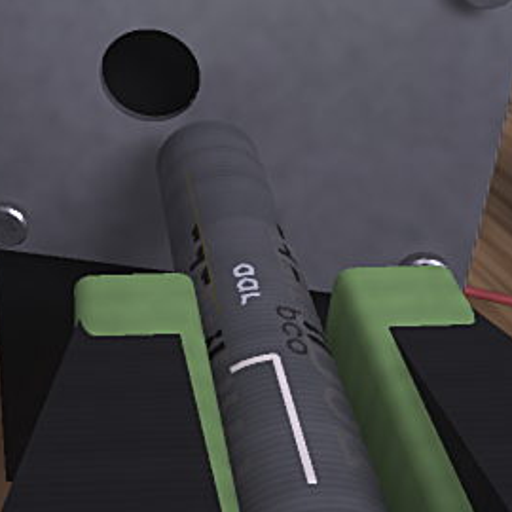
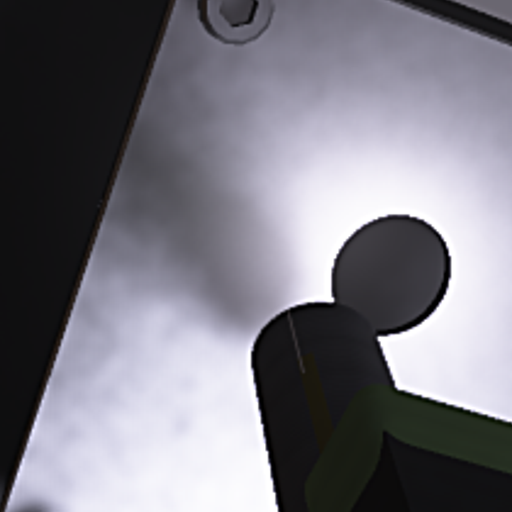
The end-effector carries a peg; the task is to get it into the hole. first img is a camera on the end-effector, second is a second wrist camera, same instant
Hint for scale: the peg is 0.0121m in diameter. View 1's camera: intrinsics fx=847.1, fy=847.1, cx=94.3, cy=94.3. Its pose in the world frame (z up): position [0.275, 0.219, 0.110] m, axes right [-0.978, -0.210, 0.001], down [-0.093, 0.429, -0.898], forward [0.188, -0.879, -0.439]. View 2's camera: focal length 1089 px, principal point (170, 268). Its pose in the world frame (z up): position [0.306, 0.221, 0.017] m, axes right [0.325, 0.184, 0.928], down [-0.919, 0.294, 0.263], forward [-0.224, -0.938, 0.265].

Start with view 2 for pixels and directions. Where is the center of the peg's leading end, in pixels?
(315, 356)
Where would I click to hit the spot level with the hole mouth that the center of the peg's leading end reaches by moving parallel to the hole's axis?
(294, 331)
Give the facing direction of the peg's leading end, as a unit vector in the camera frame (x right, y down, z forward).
[-0.04, -0.49, 0.87]
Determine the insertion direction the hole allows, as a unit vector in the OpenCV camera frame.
[-0.18, -0.29, 0.94]
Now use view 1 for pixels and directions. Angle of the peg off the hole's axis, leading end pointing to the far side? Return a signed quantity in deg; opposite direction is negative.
-1
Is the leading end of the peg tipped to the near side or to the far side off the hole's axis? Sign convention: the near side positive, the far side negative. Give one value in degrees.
+1
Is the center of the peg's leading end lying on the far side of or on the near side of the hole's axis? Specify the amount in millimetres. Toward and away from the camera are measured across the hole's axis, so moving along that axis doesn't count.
far side, 6 mm
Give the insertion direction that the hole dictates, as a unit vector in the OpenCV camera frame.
[0.21, -0.43, 0.88]
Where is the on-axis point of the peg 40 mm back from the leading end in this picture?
(284, 451)
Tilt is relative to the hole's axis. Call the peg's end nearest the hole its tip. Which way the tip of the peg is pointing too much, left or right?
It points too much to the left.
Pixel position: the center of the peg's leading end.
(206, 162)
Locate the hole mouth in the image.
(149, 76)
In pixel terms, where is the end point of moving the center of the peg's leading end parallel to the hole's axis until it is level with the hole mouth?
(211, 136)
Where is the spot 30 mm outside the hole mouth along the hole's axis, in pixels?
(99, 209)
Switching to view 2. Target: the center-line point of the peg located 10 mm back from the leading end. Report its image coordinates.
(333, 423)
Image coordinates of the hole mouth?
(391, 275)
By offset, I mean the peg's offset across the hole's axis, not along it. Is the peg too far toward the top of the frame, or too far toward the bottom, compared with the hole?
Too far toward the bottom
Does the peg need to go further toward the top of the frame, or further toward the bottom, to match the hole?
Further toward the top
